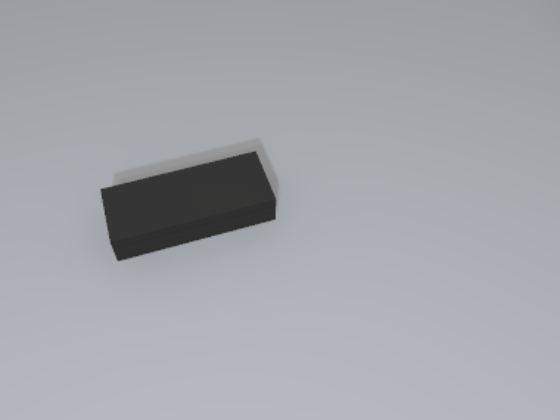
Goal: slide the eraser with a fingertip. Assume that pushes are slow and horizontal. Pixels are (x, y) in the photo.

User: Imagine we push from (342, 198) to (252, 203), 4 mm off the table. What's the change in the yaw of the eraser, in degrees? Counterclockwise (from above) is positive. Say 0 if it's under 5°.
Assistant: 0

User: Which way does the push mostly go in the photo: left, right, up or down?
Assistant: left
